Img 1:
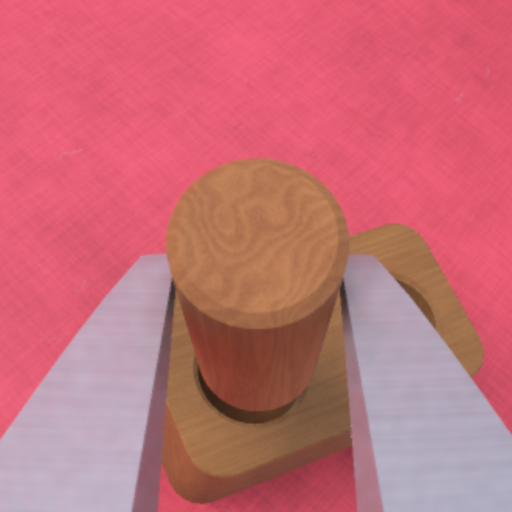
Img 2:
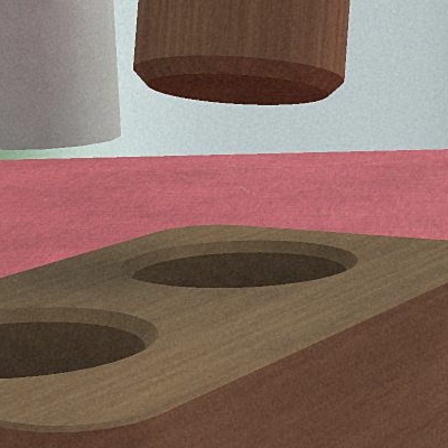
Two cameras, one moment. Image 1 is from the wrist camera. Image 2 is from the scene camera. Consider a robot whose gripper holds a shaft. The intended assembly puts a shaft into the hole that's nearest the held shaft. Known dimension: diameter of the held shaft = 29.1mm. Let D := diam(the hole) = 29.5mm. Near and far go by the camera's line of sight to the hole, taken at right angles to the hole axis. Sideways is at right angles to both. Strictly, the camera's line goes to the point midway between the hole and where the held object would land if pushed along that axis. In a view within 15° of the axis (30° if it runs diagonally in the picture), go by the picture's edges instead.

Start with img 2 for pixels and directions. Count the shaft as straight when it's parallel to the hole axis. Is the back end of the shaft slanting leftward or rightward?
It slants rightward.

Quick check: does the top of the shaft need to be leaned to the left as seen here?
Yes.

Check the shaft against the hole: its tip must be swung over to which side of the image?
Right

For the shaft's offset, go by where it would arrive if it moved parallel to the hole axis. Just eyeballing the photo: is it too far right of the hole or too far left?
It's too far right.

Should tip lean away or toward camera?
away

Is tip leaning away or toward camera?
toward

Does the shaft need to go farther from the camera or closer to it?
Closer to the camera, by 5.9 mm.

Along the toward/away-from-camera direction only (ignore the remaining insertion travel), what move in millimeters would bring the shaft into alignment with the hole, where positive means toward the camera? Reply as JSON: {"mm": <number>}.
{"mm": 5.9}
